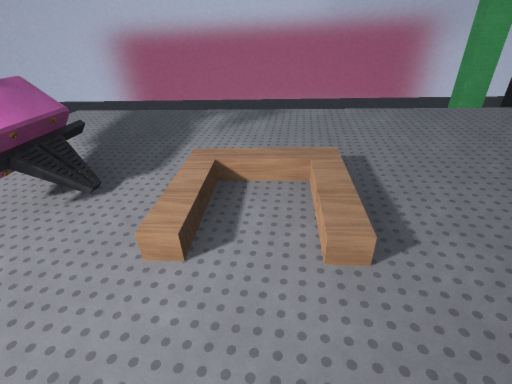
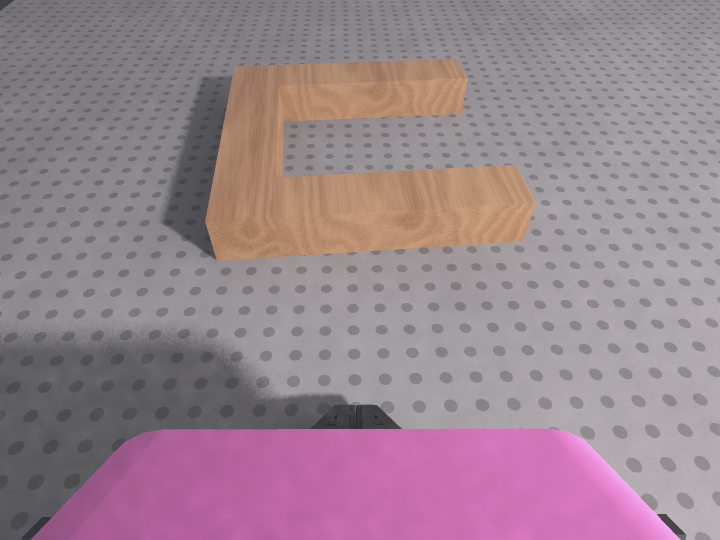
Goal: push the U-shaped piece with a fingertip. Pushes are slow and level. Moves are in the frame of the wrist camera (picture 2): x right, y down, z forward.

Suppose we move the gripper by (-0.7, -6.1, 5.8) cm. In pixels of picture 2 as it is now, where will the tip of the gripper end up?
(340, 214)

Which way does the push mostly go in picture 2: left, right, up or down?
up

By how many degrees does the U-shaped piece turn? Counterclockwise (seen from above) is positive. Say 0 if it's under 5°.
0
